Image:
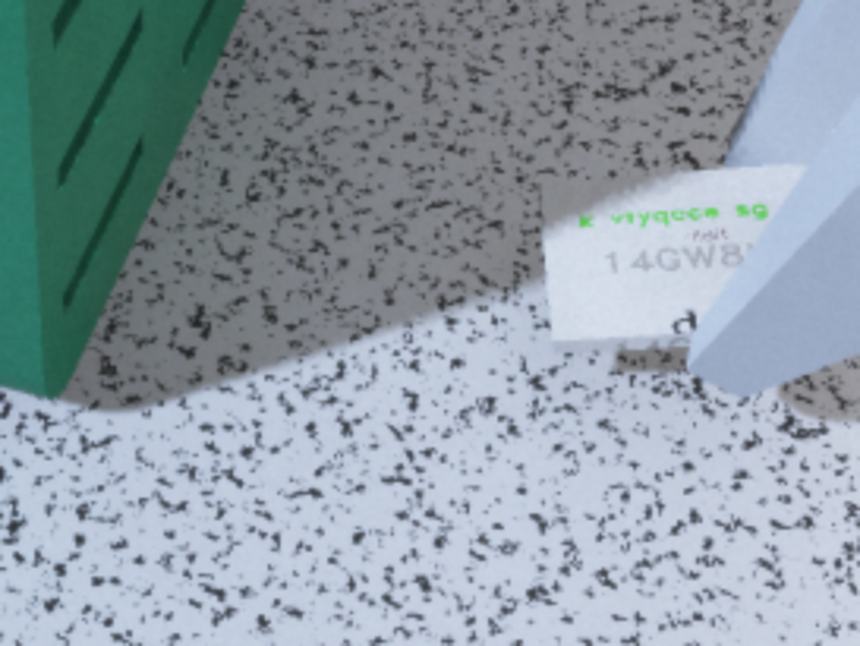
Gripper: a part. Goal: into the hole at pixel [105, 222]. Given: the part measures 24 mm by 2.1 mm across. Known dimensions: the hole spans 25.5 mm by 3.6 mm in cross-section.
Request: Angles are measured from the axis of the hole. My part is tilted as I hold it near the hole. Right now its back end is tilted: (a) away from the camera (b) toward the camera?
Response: a
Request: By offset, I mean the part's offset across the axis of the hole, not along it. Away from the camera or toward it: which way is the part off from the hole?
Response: away
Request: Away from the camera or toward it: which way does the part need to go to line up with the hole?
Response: toward
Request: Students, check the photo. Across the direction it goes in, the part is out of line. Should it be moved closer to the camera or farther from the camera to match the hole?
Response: Closer
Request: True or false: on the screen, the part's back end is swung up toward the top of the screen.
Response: True
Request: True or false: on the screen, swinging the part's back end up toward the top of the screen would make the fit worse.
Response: True
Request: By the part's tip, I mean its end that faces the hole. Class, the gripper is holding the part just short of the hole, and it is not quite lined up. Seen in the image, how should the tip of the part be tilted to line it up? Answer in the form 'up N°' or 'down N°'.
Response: up 17.6°
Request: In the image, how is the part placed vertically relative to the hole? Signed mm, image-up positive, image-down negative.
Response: +6.7 mm
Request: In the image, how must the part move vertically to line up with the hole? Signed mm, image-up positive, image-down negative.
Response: -6.7 mm
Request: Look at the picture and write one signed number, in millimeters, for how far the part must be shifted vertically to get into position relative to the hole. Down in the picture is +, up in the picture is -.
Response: +6.7 mm
